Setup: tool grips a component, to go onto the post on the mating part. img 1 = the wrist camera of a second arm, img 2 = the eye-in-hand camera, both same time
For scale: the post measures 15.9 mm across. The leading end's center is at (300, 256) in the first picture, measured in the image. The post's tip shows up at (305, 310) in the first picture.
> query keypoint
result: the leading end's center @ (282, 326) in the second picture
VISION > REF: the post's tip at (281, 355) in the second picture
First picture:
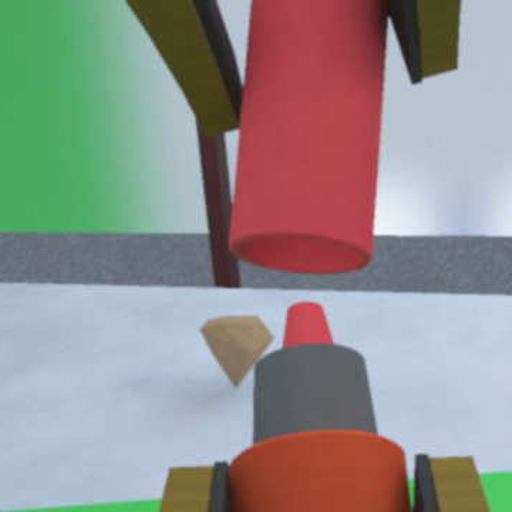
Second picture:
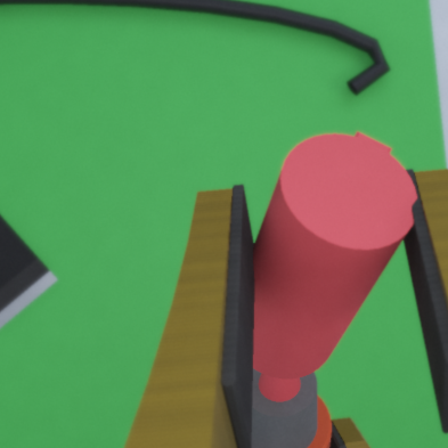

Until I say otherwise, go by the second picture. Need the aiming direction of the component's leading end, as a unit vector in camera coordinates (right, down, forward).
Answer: [-0.27, 0.64, 0.72]
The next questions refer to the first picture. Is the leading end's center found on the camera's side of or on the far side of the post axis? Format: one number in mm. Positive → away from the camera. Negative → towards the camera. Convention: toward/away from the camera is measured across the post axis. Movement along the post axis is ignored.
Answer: -0.2
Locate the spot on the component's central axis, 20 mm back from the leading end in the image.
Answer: (311, 116)
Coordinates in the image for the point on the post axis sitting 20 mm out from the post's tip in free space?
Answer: (294, 183)
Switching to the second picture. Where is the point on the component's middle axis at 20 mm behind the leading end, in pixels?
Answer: (311, 267)
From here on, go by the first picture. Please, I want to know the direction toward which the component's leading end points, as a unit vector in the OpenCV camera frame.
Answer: [-0.07, 0.99, -0.14]
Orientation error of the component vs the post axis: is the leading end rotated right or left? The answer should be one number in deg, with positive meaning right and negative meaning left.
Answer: -9
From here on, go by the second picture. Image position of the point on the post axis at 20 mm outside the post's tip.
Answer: (285, 277)
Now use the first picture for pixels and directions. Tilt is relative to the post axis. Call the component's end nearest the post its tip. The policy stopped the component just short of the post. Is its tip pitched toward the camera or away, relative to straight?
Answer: Its tip is pitched away from the camera.
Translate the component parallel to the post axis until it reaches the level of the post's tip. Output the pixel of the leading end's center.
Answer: (304, 309)
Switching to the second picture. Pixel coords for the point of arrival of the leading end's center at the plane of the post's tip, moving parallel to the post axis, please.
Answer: (281, 356)
